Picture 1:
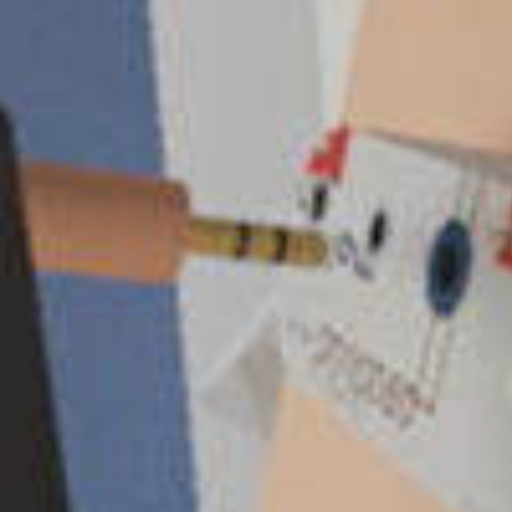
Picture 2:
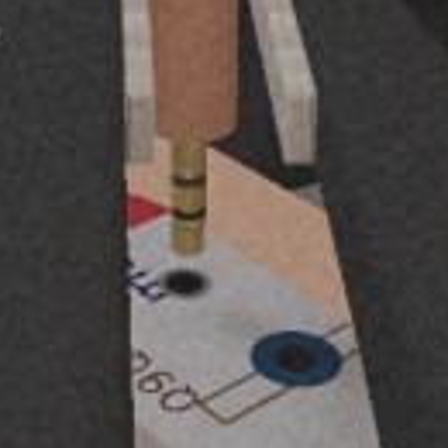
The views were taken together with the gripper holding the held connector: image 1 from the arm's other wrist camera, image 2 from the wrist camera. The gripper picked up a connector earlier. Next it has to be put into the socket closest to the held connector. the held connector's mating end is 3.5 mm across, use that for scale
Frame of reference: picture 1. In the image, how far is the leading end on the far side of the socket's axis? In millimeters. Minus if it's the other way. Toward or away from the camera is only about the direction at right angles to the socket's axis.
-2
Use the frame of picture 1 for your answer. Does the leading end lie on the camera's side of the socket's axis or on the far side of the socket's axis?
Camera's side
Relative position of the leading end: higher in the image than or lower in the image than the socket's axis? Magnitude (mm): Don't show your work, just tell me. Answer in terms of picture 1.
Lower, 2 mm
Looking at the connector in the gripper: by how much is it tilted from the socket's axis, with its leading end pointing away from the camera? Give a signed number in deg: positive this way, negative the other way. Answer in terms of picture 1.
1.4
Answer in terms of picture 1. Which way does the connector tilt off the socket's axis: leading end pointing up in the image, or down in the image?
Up
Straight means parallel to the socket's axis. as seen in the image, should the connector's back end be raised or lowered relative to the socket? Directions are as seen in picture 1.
it should be raised.
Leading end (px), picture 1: (324, 251)
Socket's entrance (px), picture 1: (378, 232)
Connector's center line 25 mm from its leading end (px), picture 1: (52, 216)
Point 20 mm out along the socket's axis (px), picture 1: (166, 197)
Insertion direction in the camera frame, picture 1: [0.97, 0.16, 0.16]
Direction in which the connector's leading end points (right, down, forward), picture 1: [0.97, 0.13, 0.19]
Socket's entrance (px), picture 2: (184, 283)
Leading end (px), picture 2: (187, 250)
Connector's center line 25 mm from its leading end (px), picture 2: (189, 12)
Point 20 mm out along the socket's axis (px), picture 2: (185, 96)
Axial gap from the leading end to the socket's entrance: 6 mm
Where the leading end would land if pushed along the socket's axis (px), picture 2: (187, 303)
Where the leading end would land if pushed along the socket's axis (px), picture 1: (384, 260)
